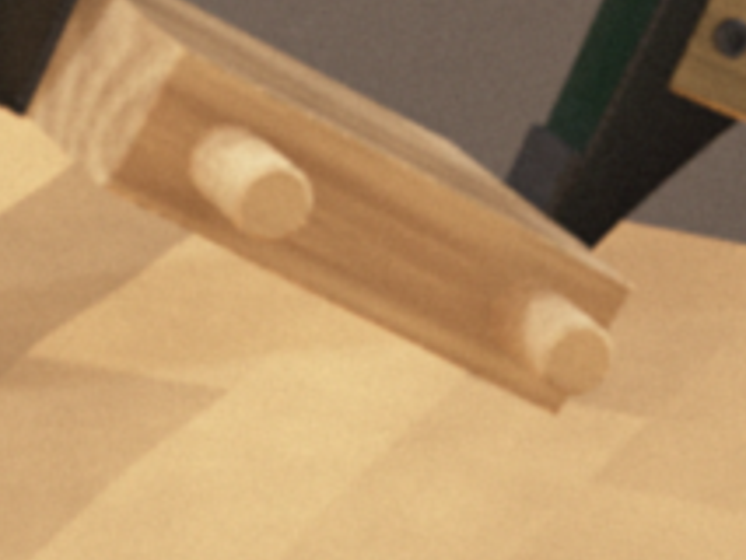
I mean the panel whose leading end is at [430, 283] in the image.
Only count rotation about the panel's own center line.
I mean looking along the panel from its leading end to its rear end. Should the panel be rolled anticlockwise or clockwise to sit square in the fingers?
Anticlockwise

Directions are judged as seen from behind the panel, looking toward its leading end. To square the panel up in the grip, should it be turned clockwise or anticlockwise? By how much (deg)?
5.5° clockwise

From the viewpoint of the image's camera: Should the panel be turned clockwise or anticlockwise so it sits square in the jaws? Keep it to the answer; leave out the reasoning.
Anticlockwise
